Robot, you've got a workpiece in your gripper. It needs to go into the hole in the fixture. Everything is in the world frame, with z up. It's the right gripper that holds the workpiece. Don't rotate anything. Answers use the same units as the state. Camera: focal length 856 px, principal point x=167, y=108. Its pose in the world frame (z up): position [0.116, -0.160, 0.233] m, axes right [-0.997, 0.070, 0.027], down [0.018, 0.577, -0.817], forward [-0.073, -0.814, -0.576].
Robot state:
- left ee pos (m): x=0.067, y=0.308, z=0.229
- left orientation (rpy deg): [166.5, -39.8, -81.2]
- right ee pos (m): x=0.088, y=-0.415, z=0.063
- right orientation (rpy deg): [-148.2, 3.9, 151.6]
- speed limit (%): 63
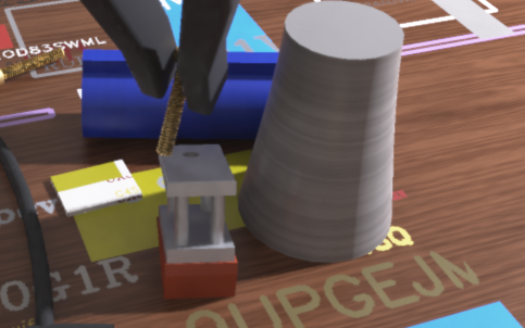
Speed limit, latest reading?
63%
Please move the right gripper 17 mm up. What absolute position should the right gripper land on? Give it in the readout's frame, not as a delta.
x=0.088, y=-0.415, z=0.080
